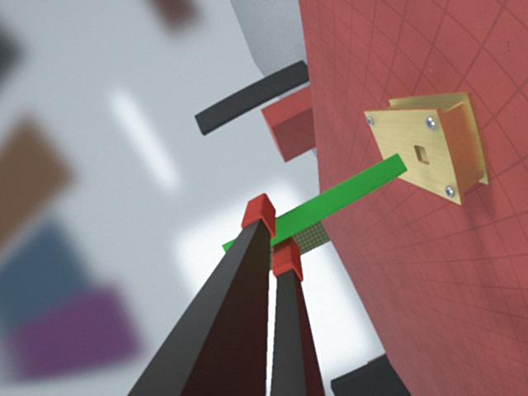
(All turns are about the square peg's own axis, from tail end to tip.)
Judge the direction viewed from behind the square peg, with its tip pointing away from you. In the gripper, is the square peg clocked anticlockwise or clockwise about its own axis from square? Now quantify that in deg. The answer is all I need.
Anticlockwise, 25.0°
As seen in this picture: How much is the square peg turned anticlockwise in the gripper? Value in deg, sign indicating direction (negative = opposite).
+25.0
